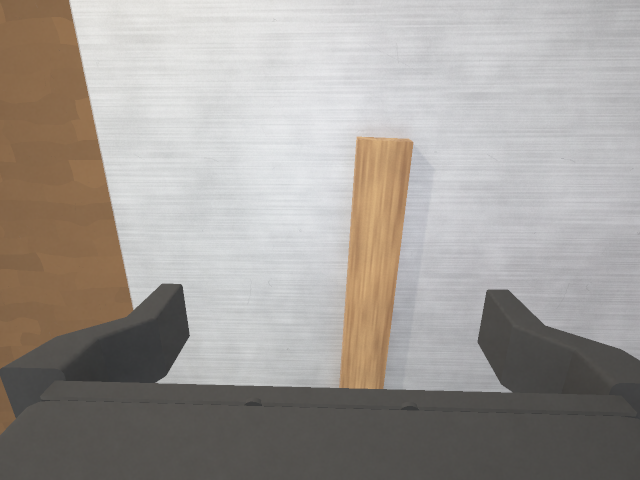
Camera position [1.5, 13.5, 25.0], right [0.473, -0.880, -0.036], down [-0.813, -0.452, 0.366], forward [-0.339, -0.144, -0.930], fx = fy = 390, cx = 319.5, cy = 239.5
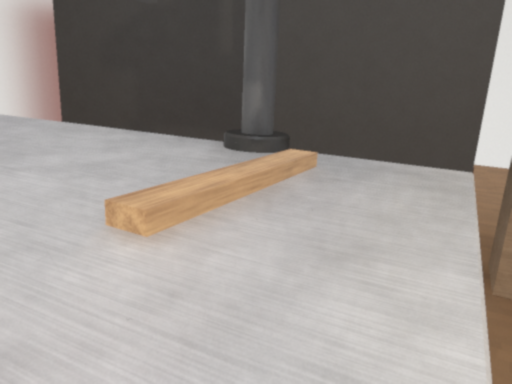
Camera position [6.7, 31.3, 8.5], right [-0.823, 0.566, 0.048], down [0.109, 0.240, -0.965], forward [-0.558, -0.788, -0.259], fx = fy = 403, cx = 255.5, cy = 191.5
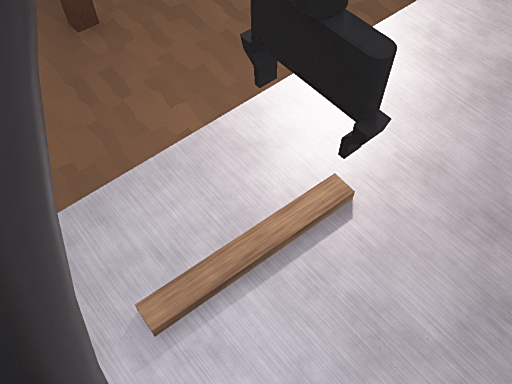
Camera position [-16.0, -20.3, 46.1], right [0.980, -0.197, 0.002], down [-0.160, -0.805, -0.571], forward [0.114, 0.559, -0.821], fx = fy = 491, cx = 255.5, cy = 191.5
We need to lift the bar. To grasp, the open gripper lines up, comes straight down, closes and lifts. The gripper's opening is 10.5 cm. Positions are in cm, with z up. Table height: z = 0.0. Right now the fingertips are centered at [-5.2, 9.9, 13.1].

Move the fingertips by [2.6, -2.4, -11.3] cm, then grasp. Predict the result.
The fingers miss it, and close on air.

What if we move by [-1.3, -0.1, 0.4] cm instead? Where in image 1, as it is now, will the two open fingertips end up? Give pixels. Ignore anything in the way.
[173, 345] and [466, 351]

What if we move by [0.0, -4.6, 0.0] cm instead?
[300, 363] and [584, 370]

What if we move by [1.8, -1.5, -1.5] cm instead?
[254, 272] and [532, 276]

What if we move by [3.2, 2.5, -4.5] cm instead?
[195, 173] and [442, 175]

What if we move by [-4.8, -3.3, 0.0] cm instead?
[219, 433] and [475, 441]

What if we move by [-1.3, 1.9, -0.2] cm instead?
[126, 313] and [414, 319]
